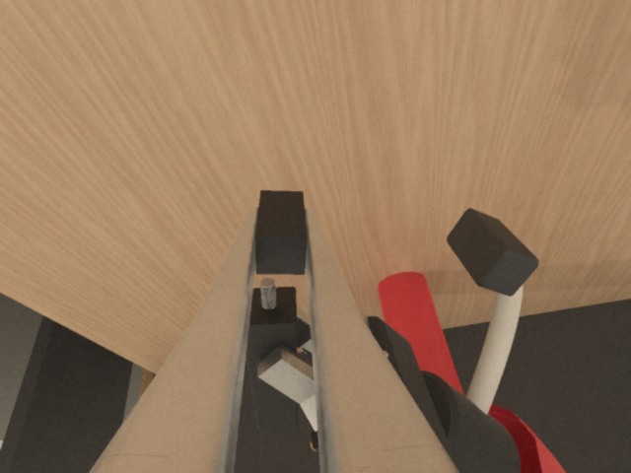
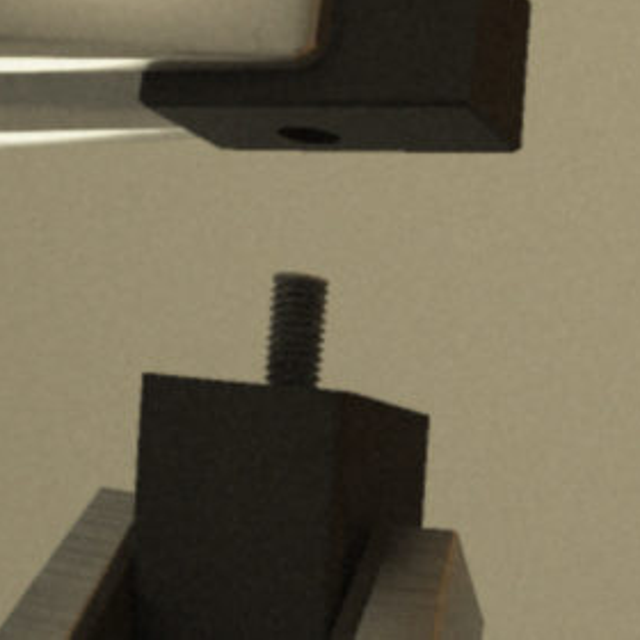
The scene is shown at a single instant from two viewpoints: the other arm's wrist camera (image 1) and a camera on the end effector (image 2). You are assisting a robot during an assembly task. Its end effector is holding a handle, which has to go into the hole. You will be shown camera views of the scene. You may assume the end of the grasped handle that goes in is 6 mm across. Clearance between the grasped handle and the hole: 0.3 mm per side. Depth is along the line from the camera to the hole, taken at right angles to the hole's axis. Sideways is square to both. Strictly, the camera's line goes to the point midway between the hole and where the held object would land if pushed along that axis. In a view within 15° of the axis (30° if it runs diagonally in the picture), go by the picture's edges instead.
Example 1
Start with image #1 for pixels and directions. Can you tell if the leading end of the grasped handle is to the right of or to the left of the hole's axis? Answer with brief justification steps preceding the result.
Tip at (267, 282), hole at (276, 252)
Gap along the axis ≈ 13.6 mm
Pushed straight in, it lands at (267, 253)
Its miss has a component of 9.4 px to the left
Scale that way ≈ 2.67 px/mm
Offset = 9.4 / 2.67 = 3.5 mm
Final answer: left
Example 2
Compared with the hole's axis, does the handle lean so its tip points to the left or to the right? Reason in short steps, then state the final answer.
Tip at (267, 282)
50 mm back along its center line: (274, 366)
If it were straight, that would be at (268, 367)
The difference has a component of 6.6 px to the right
At about 2.19 px/mm, that's 6.6 / 2.19 = 3.0 mm
Its back end leans asin(3.0 / 50) = 3° that way, so its tip points to the left
Final answer: left
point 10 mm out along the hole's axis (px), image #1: (276, 273)
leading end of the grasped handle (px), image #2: (301, 278)
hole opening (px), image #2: (308, 135)
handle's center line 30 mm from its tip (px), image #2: (280, 583)
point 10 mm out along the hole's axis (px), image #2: (298, 236)
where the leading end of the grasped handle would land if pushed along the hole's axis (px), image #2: (313, 144)
